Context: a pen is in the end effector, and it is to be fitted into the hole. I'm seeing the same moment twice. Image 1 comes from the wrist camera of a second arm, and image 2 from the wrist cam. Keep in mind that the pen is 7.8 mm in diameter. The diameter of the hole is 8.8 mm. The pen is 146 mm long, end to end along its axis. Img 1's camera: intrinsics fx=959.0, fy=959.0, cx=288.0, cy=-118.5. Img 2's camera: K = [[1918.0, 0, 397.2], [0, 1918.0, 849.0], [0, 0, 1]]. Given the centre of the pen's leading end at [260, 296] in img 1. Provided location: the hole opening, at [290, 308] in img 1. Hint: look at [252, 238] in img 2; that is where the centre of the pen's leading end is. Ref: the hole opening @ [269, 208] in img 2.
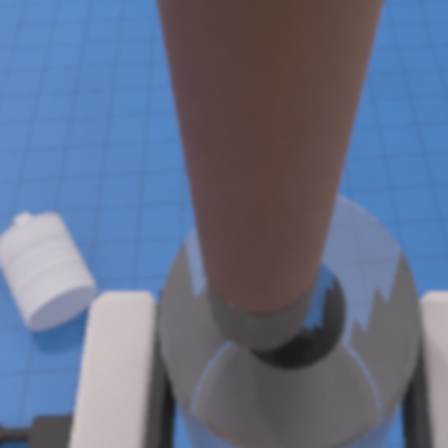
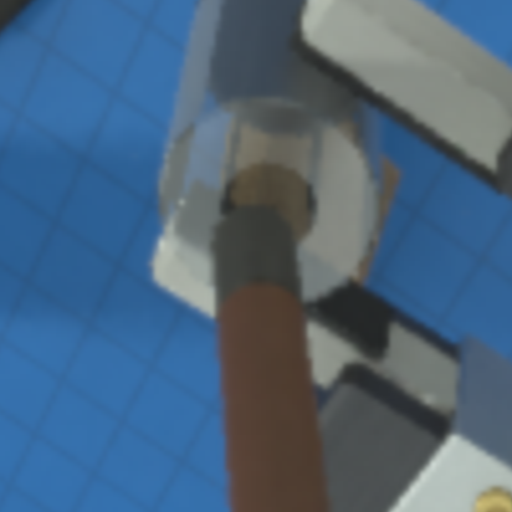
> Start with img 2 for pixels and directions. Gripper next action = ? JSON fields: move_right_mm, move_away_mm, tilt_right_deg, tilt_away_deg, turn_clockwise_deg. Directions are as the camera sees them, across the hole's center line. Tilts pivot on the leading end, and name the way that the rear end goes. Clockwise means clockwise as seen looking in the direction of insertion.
{"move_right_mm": 1.1, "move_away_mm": -2.0, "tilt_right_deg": -7, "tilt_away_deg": -2, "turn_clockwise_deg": 0}
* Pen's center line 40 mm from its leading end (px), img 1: [266, 89]
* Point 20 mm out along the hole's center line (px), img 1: [293, 202]
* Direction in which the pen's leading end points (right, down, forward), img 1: [-0.03, 0.57, 0.82]
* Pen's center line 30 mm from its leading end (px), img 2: [271, 426]
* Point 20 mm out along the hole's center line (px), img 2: [256, 317]
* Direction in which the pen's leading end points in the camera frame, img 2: [-0.10, -0.73, 0.68]
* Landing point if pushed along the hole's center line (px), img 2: [254, 227]
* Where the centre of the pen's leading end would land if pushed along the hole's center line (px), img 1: [260, 305]
